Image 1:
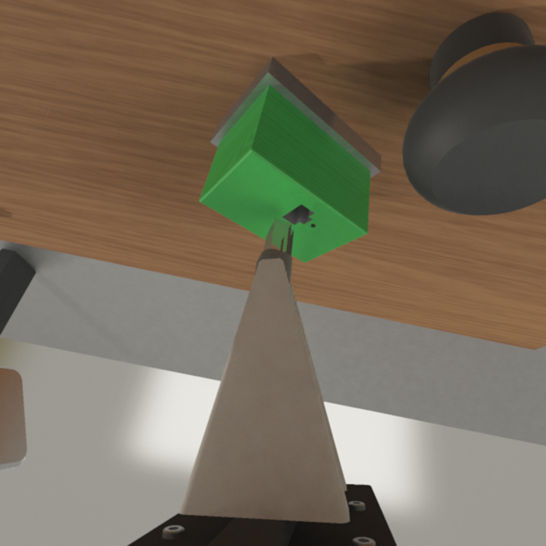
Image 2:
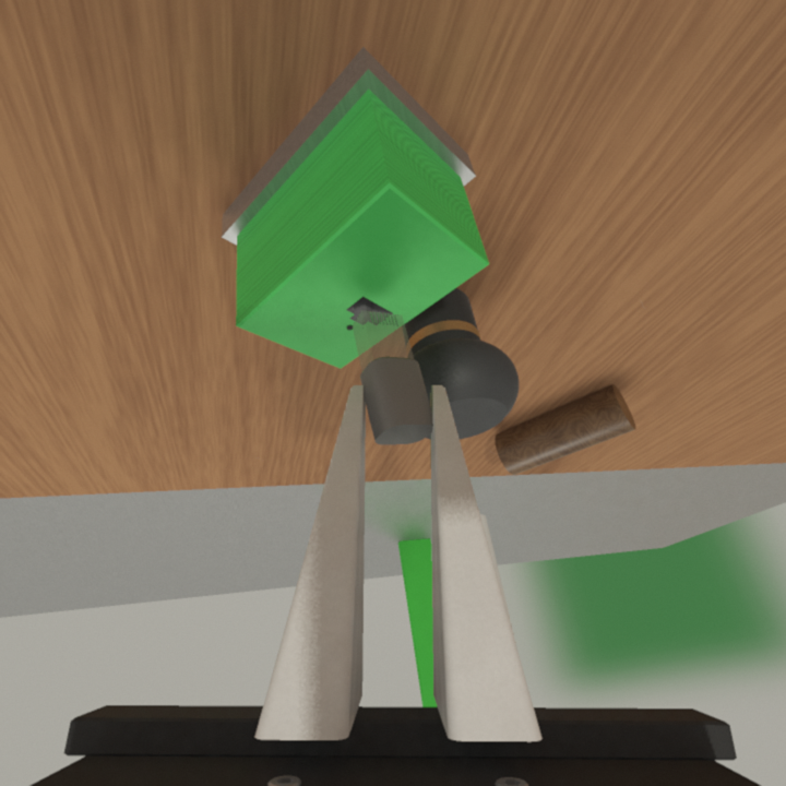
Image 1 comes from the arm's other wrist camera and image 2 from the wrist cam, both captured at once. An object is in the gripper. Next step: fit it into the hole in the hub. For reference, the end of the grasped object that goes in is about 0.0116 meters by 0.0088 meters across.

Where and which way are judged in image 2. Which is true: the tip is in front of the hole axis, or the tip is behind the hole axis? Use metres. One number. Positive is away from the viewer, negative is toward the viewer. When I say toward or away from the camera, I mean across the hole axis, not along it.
-0.006
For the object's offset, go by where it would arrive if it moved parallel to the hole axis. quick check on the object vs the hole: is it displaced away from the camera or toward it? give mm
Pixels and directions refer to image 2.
toward the camera, 6 mm
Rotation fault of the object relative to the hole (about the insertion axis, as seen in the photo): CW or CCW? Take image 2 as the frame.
CCW
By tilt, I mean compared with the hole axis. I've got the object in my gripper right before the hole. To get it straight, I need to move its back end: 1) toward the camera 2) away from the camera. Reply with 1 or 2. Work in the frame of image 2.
1
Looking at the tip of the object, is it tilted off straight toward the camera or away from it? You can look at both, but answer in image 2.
Toward
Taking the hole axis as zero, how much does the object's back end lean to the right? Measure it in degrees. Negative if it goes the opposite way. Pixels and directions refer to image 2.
4
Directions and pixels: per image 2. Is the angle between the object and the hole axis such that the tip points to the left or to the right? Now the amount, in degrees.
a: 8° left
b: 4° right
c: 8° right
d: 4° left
d
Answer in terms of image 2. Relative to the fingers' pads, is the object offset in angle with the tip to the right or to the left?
Left
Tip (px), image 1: [278, 229]
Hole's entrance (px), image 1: [297, 215]
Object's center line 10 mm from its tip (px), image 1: [275, 249]
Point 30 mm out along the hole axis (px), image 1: [286, 280]
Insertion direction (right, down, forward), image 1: [0.17, -0.86, 0.48]
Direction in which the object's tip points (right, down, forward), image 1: [0.11, -0.83, 0.55]
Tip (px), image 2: [376, 319]
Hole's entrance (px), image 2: [370, 311]
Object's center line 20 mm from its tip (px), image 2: [393, 386]
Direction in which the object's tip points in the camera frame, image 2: [-0.21, -0.88, 0.43]
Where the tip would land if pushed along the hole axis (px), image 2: [372, 295]
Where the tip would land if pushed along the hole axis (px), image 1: [281, 212]
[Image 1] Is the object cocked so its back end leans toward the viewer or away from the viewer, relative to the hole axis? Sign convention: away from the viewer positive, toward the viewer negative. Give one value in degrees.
-5
